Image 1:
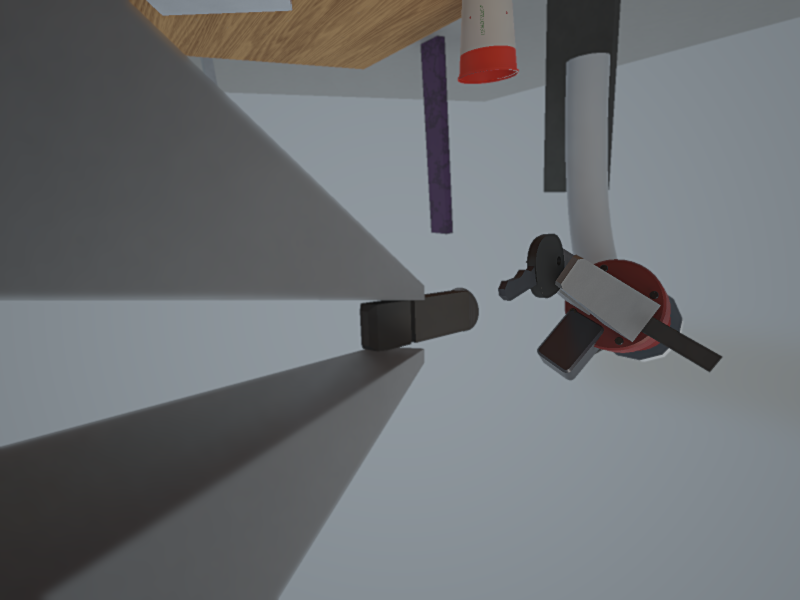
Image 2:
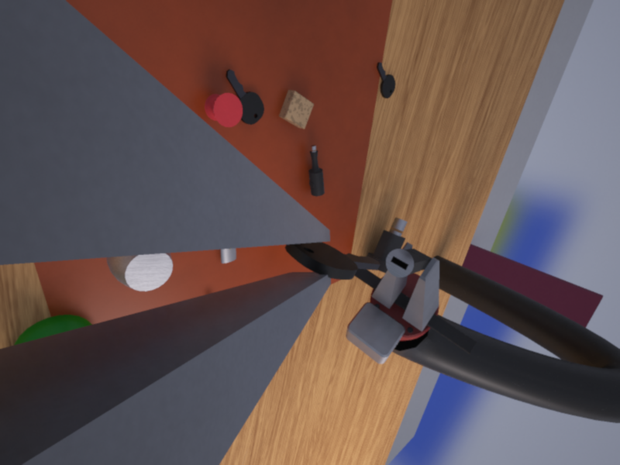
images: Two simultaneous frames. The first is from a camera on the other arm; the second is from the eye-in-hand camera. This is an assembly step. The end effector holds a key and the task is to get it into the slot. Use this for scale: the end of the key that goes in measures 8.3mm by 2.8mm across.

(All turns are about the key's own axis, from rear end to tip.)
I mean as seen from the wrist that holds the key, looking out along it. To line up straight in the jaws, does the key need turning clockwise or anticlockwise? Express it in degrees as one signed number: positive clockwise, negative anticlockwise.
-27
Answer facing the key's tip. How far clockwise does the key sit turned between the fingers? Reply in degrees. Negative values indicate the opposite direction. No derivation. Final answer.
-27
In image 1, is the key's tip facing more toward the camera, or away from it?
Toward
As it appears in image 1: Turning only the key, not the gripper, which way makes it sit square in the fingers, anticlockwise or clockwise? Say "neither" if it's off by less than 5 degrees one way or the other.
Clockwise
